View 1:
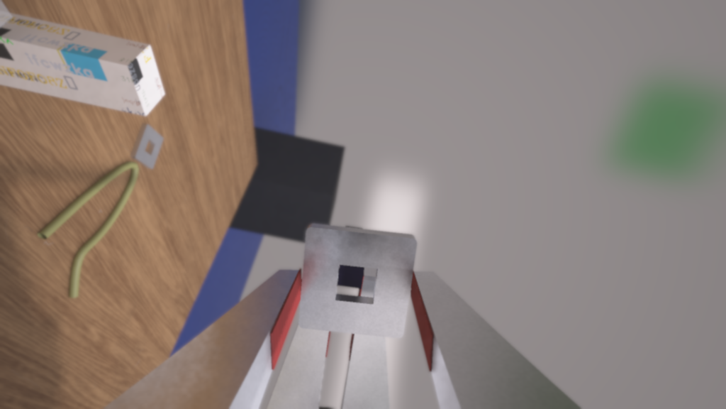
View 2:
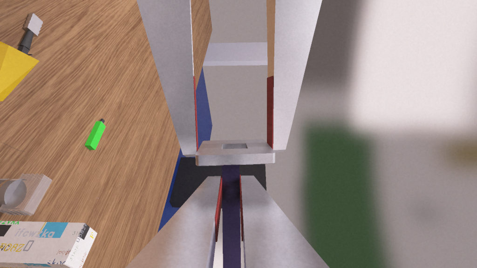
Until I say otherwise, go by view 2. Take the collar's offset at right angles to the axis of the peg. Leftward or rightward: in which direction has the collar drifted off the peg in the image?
Rightward
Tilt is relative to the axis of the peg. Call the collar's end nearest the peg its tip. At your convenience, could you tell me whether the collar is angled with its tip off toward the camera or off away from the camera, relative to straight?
Away
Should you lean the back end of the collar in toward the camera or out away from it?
away
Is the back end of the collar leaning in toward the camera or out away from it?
toward
